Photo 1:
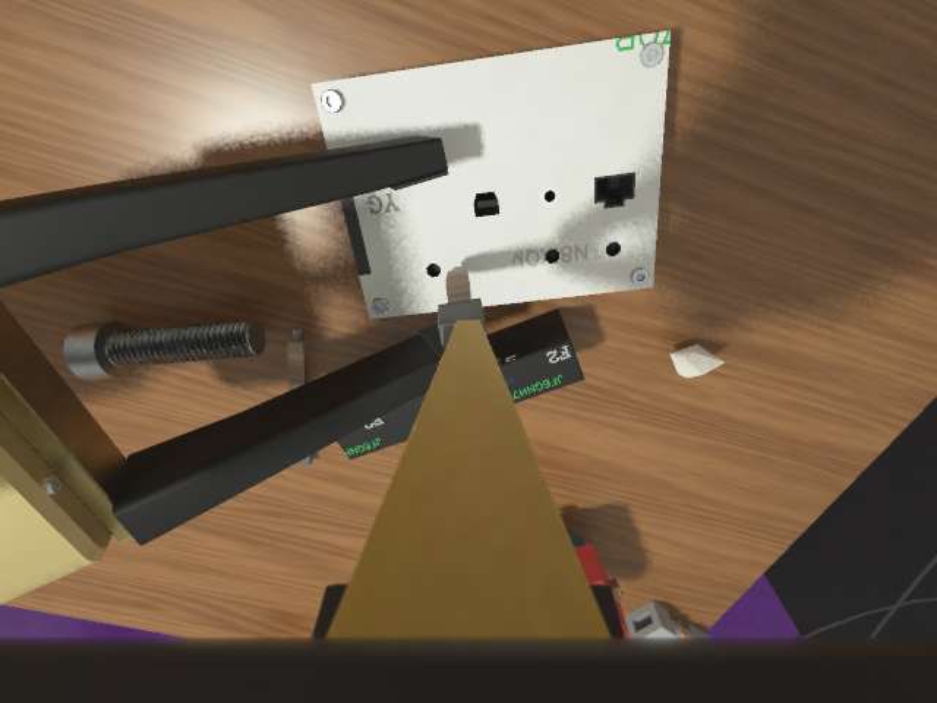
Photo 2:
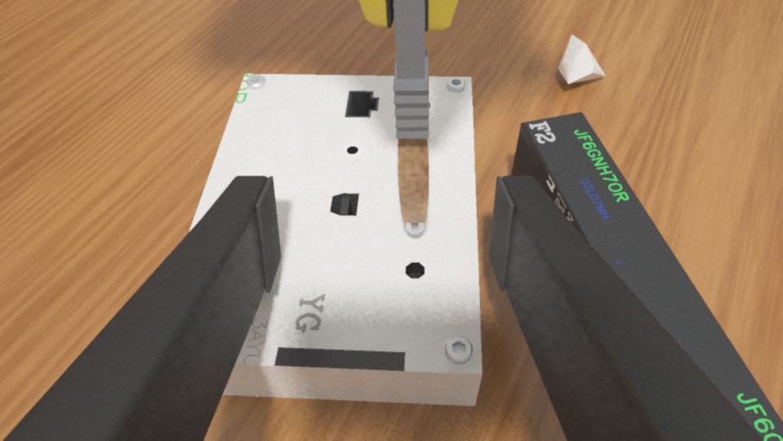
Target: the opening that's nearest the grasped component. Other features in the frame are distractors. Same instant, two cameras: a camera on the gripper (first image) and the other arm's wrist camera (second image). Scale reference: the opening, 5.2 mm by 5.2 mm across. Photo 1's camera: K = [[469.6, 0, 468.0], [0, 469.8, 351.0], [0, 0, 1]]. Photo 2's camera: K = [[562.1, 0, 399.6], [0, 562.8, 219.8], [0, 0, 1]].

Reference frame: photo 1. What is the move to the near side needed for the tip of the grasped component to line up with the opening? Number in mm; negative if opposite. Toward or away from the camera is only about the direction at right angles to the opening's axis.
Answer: -3.0
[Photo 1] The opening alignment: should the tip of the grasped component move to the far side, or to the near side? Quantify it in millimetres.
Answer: 3.0 mm to the far side
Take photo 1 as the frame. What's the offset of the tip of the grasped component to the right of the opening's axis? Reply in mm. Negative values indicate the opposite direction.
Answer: 8.9
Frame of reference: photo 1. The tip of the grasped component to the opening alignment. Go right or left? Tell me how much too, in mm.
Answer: 8.9 mm left
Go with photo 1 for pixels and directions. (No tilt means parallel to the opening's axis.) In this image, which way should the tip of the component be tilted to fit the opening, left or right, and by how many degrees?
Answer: Right, 3 degrees
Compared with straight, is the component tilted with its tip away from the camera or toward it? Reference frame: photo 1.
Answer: It's tilted with its tip away from the camera.
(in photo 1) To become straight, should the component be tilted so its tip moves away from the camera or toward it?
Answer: It should be tilted so its tip moves toward the camera.
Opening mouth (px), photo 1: (433, 270)
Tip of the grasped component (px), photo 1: (457, 272)
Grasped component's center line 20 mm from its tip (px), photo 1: (459, 292)
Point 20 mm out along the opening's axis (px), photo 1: (429, 290)
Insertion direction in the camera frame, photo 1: [0.01, -0.48, 0.87]
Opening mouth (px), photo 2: (415, 270)
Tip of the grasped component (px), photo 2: (415, 227)
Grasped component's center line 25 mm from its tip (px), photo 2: (413, 158)
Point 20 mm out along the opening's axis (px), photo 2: (414, 224)
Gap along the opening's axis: 6.5 mm
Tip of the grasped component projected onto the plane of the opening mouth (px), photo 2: (415, 241)
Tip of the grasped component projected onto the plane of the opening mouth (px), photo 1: (458, 266)
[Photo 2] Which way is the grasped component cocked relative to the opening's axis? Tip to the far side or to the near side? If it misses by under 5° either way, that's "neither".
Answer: neither
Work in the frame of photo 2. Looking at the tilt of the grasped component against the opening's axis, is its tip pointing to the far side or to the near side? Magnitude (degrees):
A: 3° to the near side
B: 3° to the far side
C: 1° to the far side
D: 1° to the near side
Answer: A
